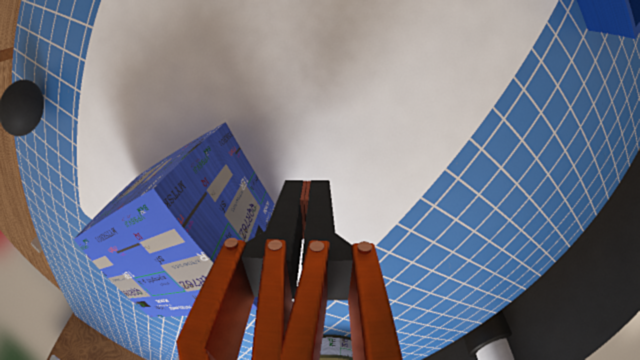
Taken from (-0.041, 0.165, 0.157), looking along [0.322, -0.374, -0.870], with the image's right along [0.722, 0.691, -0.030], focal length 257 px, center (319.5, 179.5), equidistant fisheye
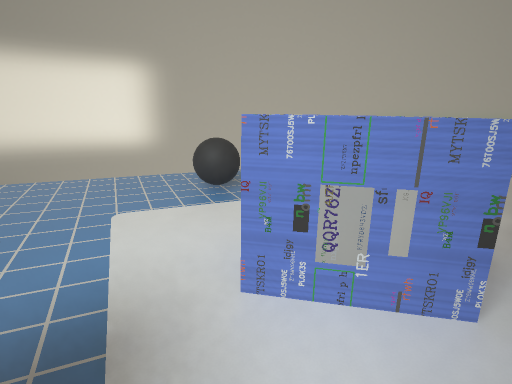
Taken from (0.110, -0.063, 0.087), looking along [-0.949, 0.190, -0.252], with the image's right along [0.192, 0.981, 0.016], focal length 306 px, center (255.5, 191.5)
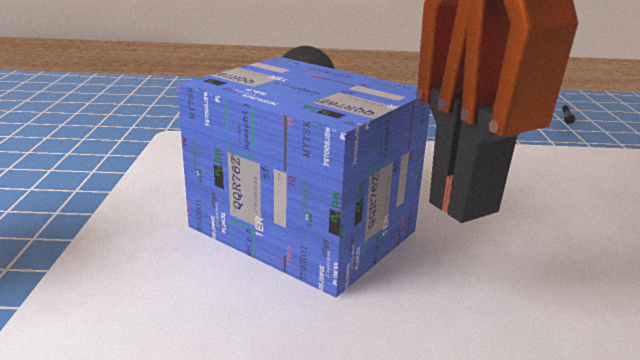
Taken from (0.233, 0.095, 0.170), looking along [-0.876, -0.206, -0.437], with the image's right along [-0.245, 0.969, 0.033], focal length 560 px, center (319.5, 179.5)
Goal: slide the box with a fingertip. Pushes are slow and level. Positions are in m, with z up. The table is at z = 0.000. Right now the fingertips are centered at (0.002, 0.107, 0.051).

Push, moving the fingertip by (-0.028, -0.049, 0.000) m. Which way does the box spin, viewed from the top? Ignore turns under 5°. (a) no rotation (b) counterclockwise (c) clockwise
a

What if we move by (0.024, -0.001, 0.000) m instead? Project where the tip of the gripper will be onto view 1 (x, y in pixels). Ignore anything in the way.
(338, 226)

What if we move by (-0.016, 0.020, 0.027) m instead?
(308, 183)
